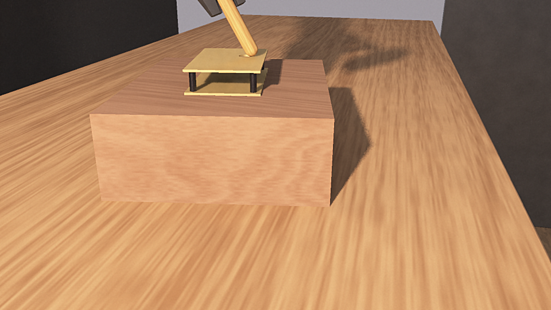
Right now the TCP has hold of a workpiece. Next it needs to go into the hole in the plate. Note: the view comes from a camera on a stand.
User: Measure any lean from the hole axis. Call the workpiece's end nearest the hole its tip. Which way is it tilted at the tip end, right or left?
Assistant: right
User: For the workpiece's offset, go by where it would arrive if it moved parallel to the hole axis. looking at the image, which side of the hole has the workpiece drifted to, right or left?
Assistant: right
